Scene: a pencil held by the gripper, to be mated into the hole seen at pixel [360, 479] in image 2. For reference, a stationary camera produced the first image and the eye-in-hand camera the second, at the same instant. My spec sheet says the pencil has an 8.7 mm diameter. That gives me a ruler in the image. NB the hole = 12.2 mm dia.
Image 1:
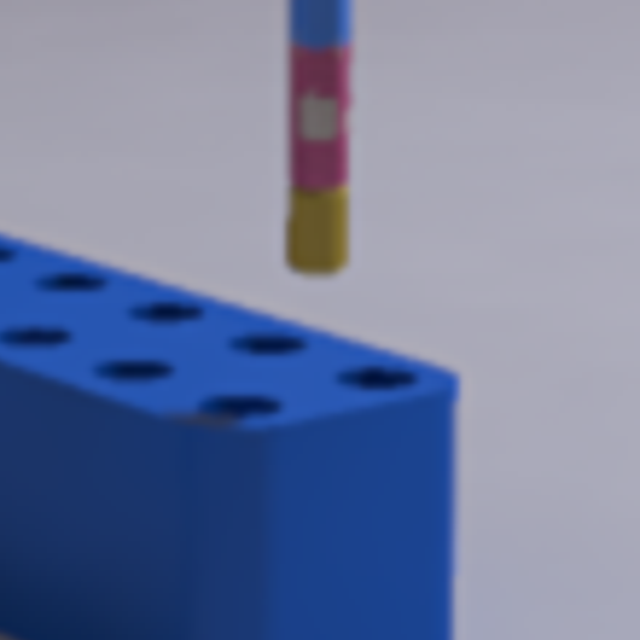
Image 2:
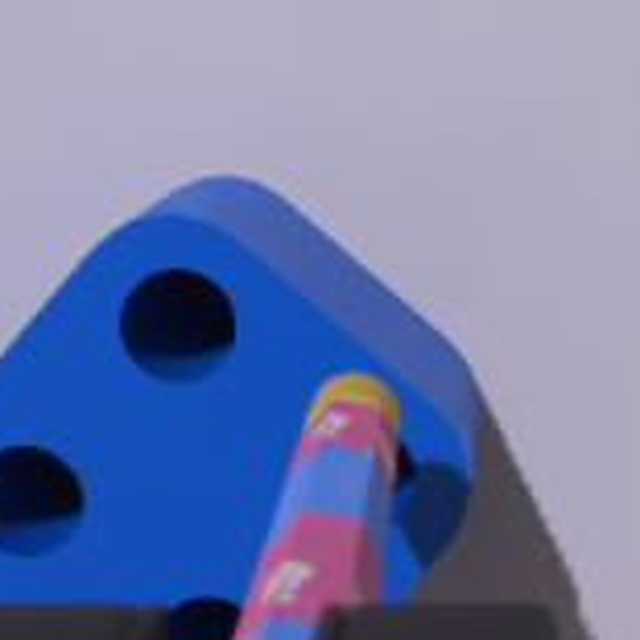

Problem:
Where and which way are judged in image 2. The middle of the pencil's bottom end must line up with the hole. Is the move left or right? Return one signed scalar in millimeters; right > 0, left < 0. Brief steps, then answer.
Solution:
Leading end at [355, 416], hole at [360, 479]
Gap along the axis ≈ 20.5 mm
Pushed straight in, it lands at [370, 376]
Its miss has a component of 11.4 px right
Scale that way ≈ 9.44 px/mm
Offset = 11.4 / 9.44 = 1.2 mm
Answer: -1.2

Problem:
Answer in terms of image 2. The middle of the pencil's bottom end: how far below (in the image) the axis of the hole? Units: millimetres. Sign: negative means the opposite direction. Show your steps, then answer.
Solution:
Leading end at [355, 416], hole at [360, 479]
Gap along the axis ≈ 20.5 mm
Pushed straight in, it lands at [370, 376]
Its miss has a component of 103.0 px up in the image
Scale that way ≈ 9.23 px/mm
Offset = 103.0 / 9.23 = 11.2 mm
Answer: -11.2

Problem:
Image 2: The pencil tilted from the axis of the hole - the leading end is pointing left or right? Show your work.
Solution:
Leading end at [355, 416]
50 mm back along its center line: [326, 546]
If it were straight, that would be at [305, 552]
The difference has a component of 20.5 px right
At about 13.49 px/mm, that's 20.5 / 13.49 = 1.5 mm
Its back end leans asin(1.5 / 50) = 2° that way, so its leading end points left
Answer: Left
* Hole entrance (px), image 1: [239, 406]
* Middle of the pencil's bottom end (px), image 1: [317, 269]
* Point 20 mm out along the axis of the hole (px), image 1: [240, 268]
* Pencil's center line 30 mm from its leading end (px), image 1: [319, 58]
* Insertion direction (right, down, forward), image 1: [0.01, 0.97, 0.24]
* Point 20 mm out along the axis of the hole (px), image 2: [345, 527]
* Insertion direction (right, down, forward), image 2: [-0.02, -0.17, 0.98]
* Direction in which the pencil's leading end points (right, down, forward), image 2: [-0.05, -0.16, 0.99]
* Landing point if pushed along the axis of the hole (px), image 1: [316, 412]
